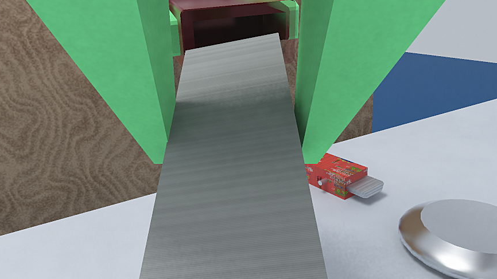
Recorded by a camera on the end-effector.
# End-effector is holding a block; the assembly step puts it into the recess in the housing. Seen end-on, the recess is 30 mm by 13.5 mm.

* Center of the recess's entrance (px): (241, 38)
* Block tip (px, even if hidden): (234, 56)
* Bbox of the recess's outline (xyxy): [192, 12, 286, 65]
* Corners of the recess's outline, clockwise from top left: (192, 21), (286, 12), (285, 54), (196, 65)
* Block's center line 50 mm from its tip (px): (235, 180)
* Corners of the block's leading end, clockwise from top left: (188, 51), (276, 33), (280, 62), (196, 77)
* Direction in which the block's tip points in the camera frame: [0.02, -0.62, 0.79]
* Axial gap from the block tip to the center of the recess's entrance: 0.010 m
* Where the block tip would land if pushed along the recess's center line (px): (225, 48)
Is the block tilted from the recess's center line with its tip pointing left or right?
Right
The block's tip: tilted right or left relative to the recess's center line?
Right
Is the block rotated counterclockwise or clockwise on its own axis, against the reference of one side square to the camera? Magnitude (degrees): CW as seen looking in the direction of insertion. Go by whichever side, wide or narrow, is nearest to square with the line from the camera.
Counterclockwise, 11°
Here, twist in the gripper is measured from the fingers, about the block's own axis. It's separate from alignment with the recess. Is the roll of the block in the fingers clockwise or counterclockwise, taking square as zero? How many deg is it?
Counterclockwise, 11°
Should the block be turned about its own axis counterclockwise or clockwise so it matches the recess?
Clockwise
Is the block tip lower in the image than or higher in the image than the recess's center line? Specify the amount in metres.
Lower, 0.003 m
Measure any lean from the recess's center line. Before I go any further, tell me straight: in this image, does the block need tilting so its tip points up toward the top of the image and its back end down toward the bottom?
No
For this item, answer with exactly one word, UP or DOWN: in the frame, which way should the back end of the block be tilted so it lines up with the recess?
UP
